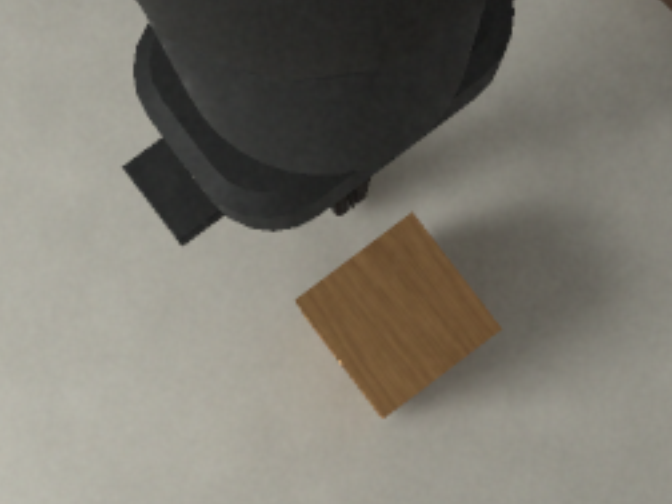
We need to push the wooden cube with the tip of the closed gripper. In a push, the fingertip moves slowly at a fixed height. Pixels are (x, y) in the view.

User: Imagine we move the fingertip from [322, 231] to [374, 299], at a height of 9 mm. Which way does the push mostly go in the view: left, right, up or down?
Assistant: down

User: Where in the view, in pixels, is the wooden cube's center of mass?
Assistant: [395, 321]

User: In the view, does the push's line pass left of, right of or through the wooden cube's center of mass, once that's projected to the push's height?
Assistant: Through it

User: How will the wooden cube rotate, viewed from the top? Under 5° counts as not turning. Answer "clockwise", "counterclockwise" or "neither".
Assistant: neither
